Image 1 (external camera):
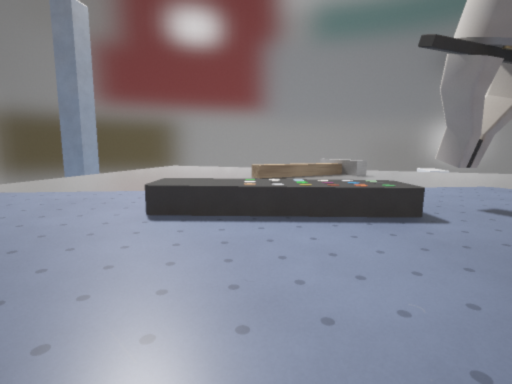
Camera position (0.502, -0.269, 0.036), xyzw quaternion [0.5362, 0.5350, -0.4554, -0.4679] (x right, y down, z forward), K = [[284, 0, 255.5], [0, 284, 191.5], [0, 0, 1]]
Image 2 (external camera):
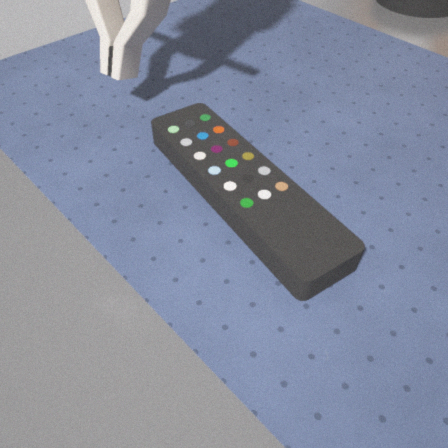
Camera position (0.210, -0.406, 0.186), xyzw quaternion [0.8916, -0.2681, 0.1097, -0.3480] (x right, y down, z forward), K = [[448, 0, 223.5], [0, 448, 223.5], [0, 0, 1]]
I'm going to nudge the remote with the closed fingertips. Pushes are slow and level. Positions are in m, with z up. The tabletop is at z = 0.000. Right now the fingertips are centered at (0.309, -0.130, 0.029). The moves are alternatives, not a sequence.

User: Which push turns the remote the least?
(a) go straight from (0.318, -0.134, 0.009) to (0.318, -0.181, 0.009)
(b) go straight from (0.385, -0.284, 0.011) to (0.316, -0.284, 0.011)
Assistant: (a)

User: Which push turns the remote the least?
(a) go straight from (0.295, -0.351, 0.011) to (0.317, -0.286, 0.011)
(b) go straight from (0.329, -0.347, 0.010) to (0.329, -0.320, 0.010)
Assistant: (b)

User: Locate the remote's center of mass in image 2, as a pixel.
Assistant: (242, 185)
